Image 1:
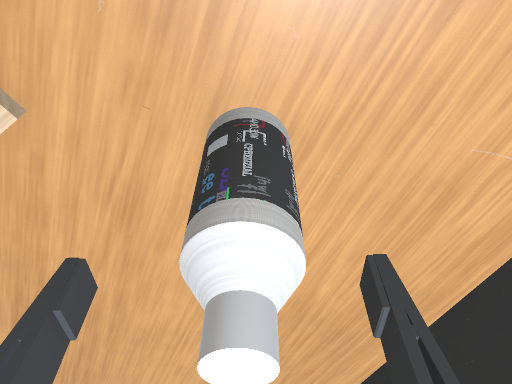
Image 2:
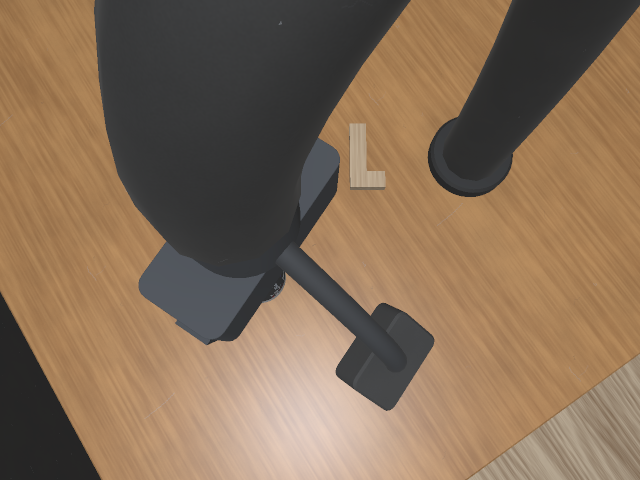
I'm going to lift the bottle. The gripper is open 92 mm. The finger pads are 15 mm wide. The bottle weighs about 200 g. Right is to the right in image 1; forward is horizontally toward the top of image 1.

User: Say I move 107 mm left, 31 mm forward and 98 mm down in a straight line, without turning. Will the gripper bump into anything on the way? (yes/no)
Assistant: no
